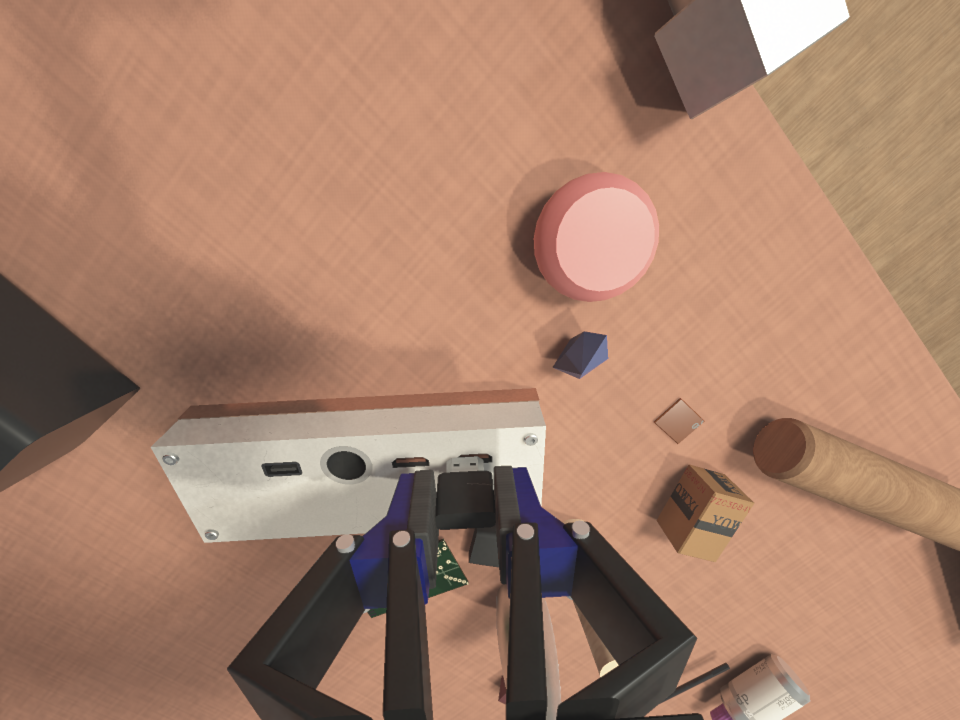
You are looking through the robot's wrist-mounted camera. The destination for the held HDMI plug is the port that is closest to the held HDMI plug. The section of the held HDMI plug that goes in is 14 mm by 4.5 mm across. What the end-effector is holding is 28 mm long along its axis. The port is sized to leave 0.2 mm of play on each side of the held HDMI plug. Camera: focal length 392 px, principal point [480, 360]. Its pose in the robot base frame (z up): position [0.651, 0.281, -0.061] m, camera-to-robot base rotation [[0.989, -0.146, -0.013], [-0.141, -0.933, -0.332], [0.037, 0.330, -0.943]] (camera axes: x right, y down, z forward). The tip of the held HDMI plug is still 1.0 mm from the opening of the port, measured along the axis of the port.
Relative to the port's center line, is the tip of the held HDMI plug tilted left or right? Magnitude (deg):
0.0 degrees
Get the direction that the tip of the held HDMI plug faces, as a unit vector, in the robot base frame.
[0.02, 0.16, -0.99]
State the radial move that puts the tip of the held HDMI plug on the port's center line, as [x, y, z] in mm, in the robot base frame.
[3.5, -0.3, 0.0]
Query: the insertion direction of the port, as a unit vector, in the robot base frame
[0.02, 0.16, -0.99]
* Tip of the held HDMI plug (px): [465, 461]
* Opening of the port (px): [474, 458]
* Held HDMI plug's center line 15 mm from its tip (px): [465, 491]
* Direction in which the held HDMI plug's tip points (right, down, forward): [-0.04, -0.48, 0.88]
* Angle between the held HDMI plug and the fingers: 0.0 degrees
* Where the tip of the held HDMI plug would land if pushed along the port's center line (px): [465, 459]
